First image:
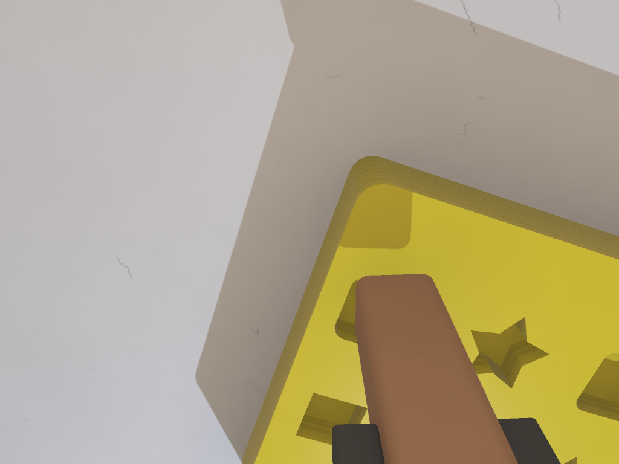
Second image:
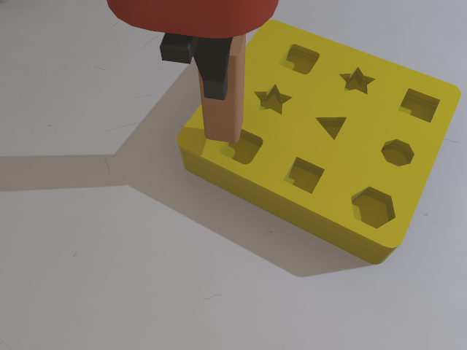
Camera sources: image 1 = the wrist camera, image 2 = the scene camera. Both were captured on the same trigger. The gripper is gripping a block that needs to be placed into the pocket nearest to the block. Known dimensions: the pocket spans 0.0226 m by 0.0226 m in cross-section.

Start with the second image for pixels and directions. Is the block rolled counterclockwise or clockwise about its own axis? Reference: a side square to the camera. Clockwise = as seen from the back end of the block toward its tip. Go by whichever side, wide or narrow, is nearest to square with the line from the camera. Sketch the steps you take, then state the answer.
Across its tip, its midline runs from (207, 124) to (241, 129)
Square to the camera, that would run from (206, 127) to (241, 126)
So it's rolled about 12° clockwise
Final answer: clockwise
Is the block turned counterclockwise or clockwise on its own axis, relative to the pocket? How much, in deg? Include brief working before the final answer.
Across its tip, its midline runs from (207, 124) to (241, 129)
Matched to the pocket, that would run from (209, 120) to (239, 134)
So it's rolled about 20° counterclockwise
Final answer: counterclockwise, 20°
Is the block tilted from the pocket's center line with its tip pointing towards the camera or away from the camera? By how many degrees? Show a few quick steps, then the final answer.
Tip at (224, 127)
20 mm back along its center line: (223, 106)
If it were straight, that would be at (222, 106)
The difference has a component of 0.6 px away from the camera
At about 1.41 px/mm, that's 0.6 / 1.41 = 0.4 mm
Its back end leans asin(0.4 / 20) = 1° that way, so its tip points towards the camera
Final answer: towards, 1°
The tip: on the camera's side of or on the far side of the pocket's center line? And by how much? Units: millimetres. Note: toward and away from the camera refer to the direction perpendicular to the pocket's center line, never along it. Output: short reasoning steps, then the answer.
The second image: tip at (224, 127), pocket at (241, 145)
The first image: tip at (393, 308), pocket at (378, 315)
Let g be the gap along the axis, d the offset away from the second image's camera, and s the offset to the right in the second image
s ≈ -9.8 mm
In the second image it looks 11.2 mm out along the axis: 0.55 g + 0.84 d + 0.03 s = 11.2
In the first image it looks 4.6 mm across the axis (right is positive): 1.0 d + 0.04 s = 4.6
Solving: g = 13.3 mm, d = 5.0 mm
Final answer: far side, 5.0 mm
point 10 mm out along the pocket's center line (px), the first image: (381, 334)
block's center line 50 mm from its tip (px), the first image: (436, 453)
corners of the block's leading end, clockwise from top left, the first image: (355, 275), (435, 273), (429, 339), (355, 341)
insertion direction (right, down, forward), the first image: [0.02, -0.38, 0.92]
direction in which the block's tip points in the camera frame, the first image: [-0.01, -0.41, 0.91]
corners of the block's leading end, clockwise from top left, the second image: (210, 111), (244, 116), (238, 143), (203, 138)
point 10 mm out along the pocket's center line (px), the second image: (240, 136)
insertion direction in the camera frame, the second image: [0.03, 0.48, 0.88]
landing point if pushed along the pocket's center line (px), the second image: (225, 139)
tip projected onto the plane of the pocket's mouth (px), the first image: (387, 284)
